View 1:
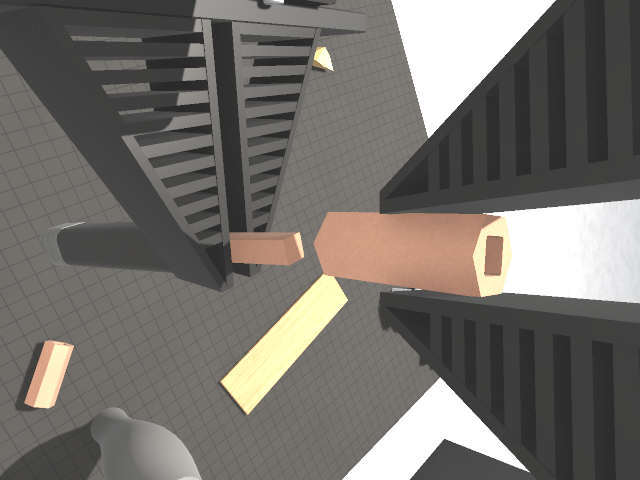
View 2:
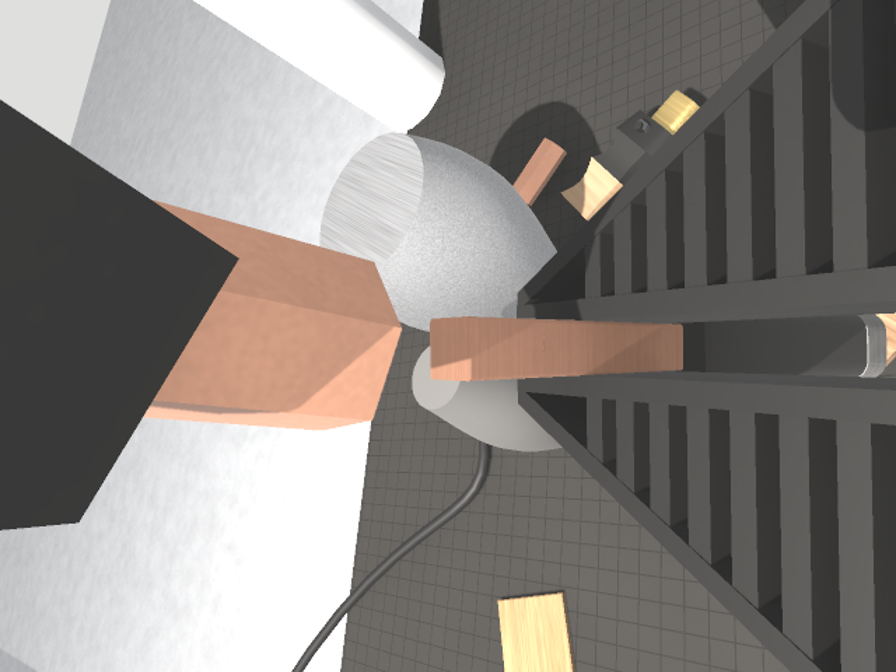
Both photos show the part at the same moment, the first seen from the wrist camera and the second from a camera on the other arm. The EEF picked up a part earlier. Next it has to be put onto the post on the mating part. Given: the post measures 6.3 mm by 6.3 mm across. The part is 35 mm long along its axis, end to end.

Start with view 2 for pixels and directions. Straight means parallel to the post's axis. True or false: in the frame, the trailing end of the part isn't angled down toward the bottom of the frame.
True
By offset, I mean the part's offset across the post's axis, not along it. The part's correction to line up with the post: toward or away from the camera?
Away
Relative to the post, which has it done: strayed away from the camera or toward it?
toward
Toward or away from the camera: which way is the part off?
Toward the camera
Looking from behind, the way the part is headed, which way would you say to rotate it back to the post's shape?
Counterclockwise.
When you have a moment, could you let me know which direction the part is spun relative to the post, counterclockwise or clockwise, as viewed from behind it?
Clockwise
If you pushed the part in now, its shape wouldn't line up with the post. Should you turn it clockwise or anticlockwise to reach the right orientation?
Turn it anticlockwise.
